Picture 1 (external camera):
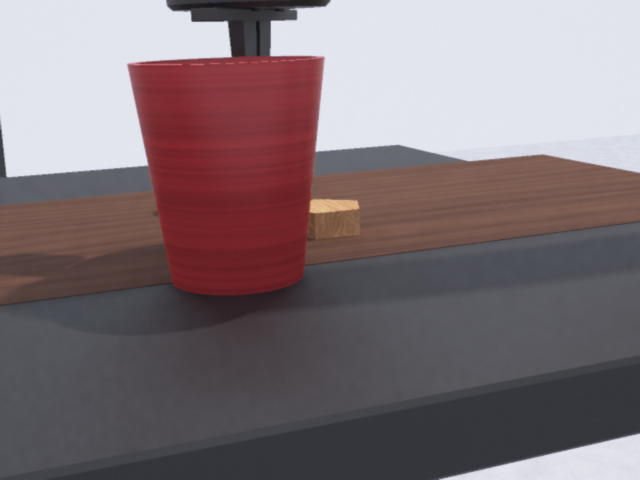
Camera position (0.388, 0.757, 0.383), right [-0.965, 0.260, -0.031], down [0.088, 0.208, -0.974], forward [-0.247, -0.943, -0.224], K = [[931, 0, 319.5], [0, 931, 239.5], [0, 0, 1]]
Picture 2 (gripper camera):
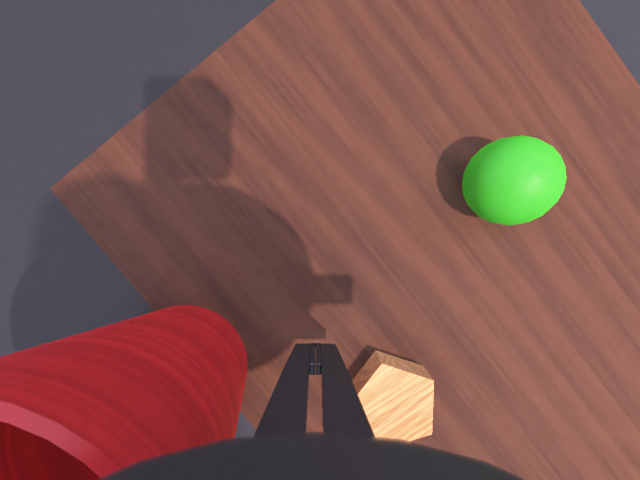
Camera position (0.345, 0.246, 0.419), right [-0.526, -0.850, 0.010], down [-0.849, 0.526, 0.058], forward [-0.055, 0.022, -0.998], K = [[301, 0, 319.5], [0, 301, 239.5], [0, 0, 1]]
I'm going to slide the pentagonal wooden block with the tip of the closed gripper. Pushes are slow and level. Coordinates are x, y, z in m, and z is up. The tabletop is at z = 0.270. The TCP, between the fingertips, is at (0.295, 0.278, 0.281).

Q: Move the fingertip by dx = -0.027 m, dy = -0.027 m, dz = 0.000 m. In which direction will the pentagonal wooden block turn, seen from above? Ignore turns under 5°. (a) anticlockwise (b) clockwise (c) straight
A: b
